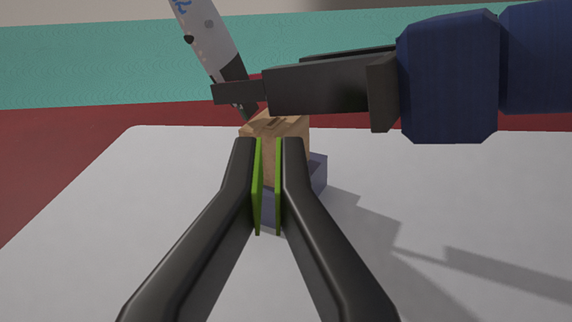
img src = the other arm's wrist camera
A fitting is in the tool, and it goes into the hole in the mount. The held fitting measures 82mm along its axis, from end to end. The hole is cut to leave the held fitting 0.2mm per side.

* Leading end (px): (251, 114)
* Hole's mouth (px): (273, 121)
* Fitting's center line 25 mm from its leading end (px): (232, 79)
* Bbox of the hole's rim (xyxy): [266, 116, 281, 126]
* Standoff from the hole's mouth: 2 mm
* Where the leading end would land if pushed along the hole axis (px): (252, 117)

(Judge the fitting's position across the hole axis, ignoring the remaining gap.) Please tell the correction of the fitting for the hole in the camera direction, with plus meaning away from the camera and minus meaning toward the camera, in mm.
-7 mm

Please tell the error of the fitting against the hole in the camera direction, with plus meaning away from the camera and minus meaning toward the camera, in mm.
+7 mm

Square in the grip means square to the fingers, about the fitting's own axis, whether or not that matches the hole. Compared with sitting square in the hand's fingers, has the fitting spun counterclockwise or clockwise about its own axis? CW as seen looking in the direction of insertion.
Clockwise

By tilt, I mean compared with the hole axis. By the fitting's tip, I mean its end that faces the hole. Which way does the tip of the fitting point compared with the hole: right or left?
Right

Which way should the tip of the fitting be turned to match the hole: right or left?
Left

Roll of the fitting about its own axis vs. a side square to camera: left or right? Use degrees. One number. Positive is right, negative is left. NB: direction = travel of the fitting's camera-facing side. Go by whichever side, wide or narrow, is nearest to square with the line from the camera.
34

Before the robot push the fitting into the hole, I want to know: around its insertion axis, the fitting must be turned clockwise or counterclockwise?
Counterclockwise

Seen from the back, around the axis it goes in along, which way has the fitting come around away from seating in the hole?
Clockwise

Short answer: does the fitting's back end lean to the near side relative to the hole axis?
Yes
